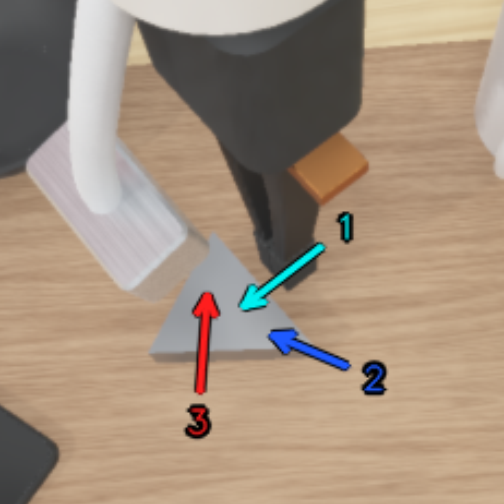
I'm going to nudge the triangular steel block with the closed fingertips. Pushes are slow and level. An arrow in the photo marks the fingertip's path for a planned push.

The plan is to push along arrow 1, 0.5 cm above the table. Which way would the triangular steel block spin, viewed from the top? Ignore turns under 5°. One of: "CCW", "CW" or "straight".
straight
